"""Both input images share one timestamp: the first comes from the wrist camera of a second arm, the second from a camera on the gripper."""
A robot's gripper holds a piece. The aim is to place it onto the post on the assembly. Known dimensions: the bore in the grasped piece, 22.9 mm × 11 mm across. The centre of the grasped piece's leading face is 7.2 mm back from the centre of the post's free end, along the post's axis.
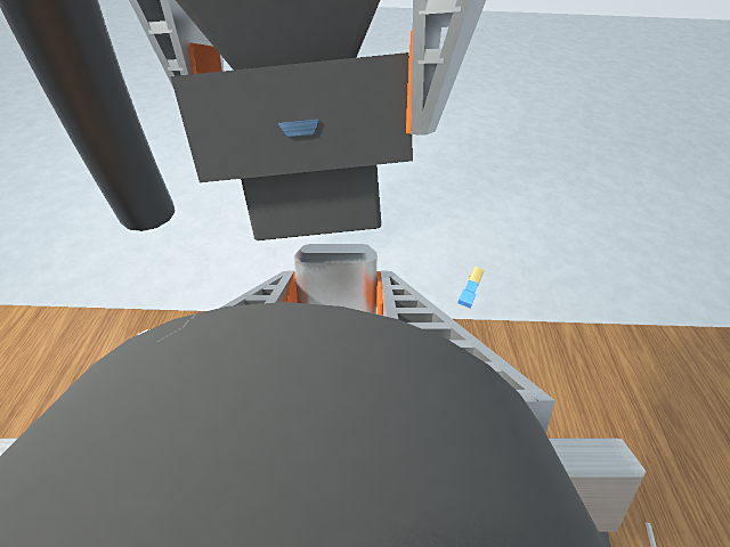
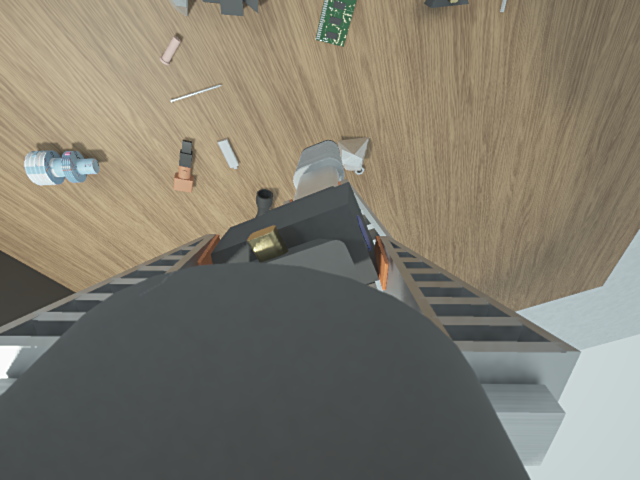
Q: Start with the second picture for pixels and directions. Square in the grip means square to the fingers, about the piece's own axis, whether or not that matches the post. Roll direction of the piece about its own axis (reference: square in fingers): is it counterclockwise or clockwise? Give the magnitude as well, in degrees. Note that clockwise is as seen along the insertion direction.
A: counterclockwise, 24 degrees

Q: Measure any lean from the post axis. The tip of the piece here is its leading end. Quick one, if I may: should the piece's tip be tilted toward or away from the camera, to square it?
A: Away

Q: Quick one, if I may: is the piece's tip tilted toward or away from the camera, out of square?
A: Toward

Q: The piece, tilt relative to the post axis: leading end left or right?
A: right

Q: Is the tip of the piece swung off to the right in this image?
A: Yes.

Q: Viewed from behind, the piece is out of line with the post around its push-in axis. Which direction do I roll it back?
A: Clockwise

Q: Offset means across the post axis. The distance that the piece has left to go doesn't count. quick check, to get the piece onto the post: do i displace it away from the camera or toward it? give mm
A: toward the camera, 2.0 mm

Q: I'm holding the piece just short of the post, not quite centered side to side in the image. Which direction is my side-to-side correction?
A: Rightward.
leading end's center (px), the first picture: (320, 223)
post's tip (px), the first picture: (335, 248)
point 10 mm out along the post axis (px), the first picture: (334, 212)
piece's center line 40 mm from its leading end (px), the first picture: (294, 48)
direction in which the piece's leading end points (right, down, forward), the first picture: [0.09, 0.91, 0.41]
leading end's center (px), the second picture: (307, 220)
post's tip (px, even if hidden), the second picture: (316, 209)
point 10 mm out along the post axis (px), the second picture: (316, 218)
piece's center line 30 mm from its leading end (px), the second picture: (295, 257)
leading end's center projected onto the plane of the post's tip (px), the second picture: (308, 213)
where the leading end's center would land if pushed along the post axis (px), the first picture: (321, 248)
